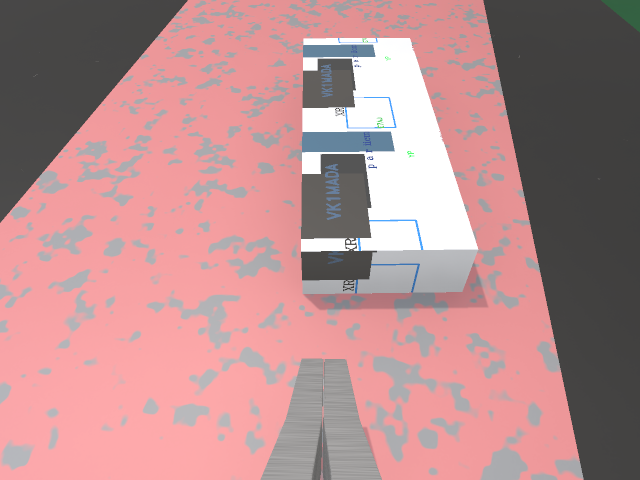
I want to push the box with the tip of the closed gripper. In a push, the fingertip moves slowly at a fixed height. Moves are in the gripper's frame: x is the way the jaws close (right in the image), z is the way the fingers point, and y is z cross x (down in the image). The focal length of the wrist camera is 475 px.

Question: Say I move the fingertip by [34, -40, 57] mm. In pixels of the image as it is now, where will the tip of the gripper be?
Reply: [413, 214]

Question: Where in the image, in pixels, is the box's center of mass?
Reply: [367, 140]

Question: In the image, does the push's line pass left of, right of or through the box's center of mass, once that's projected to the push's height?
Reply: Right of it

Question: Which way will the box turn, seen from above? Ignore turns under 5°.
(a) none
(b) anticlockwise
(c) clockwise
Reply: b

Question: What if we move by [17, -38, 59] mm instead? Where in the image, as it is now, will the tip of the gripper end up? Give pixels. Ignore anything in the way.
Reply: [369, 219]
